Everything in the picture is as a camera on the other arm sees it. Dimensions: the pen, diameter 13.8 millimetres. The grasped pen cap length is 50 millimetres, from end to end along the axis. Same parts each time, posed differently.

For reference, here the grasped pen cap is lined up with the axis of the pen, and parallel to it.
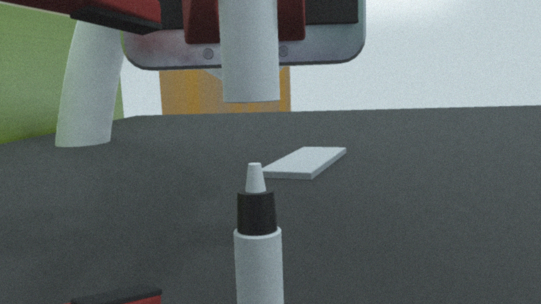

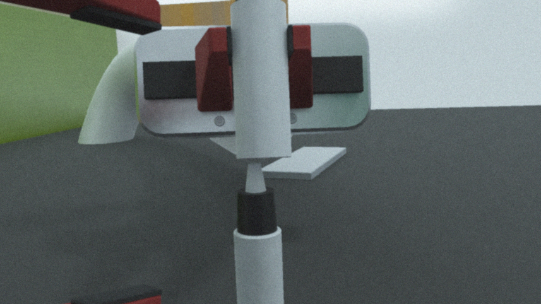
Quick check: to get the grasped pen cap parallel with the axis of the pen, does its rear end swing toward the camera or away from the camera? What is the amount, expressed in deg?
toward, 10 deg

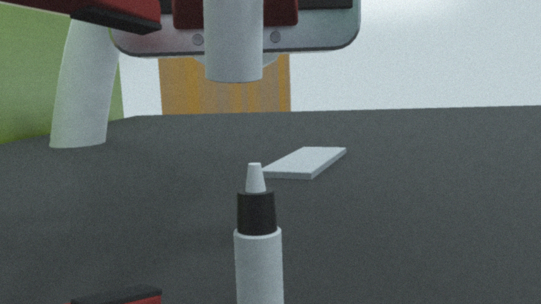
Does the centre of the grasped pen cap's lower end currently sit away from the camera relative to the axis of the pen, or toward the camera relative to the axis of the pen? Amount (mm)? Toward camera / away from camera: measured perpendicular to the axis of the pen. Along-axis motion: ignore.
away, 1.2 mm
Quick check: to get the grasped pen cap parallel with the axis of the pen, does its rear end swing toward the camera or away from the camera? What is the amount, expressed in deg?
away, 11 deg

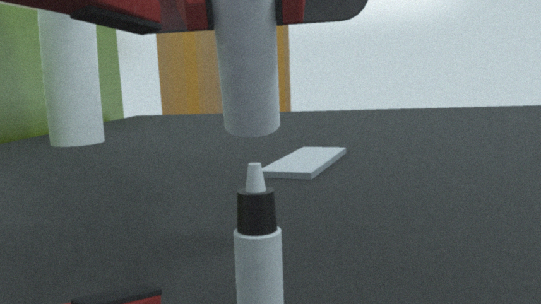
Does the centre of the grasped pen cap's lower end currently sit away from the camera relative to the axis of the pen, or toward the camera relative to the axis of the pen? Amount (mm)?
away, 1.6 mm
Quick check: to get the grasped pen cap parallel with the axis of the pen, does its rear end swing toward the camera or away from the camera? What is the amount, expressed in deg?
away, 21 deg

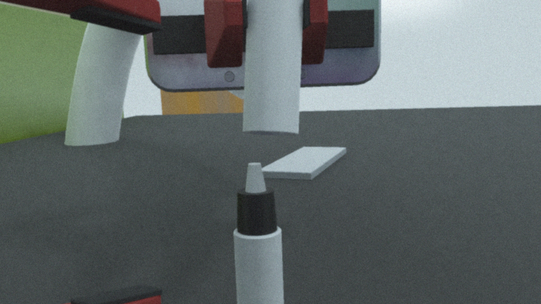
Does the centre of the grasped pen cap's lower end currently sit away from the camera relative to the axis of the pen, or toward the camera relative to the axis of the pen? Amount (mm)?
toward, 0.2 mm
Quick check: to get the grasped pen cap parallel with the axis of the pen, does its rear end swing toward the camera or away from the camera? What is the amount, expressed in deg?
toward, 10 deg

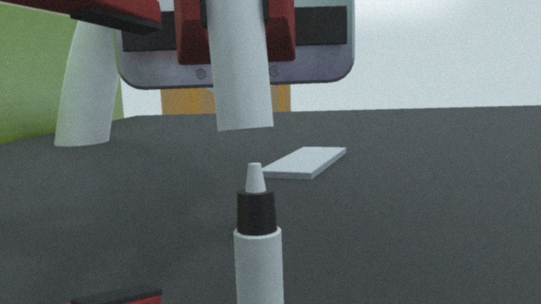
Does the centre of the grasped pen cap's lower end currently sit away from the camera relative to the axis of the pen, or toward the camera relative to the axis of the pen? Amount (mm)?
toward, 0.5 mm
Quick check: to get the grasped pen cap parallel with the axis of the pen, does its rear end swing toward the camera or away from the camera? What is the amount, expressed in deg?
toward, 7 deg

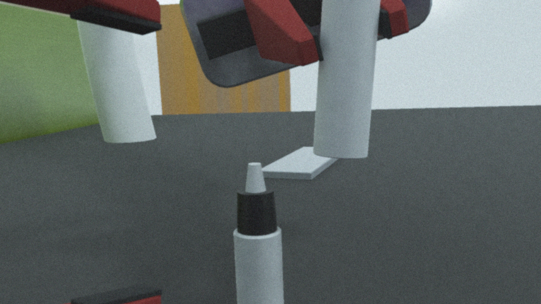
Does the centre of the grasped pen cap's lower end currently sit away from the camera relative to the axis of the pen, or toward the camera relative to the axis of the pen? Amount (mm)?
away, 4.8 mm
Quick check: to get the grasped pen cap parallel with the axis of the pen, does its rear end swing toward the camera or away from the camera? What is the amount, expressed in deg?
toward, 1 deg

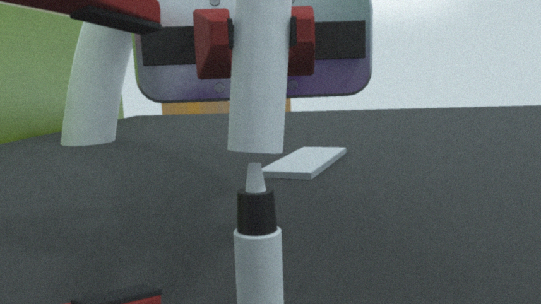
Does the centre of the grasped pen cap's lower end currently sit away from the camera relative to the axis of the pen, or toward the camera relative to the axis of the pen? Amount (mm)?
away, 0.3 mm
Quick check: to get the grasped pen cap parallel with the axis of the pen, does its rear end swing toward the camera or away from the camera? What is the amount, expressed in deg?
toward, 5 deg
